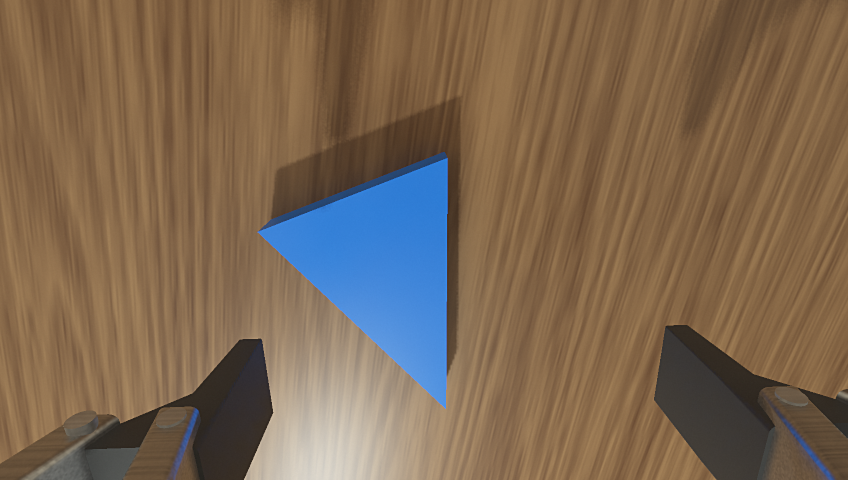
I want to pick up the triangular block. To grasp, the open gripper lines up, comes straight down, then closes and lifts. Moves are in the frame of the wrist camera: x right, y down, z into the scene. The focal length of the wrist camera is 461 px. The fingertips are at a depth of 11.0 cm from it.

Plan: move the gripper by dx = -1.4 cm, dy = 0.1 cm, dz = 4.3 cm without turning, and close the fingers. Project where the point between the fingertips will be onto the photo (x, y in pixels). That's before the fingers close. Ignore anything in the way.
[410, 337]

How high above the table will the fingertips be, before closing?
0.8 cm

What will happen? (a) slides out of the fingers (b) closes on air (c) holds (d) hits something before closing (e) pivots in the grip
c
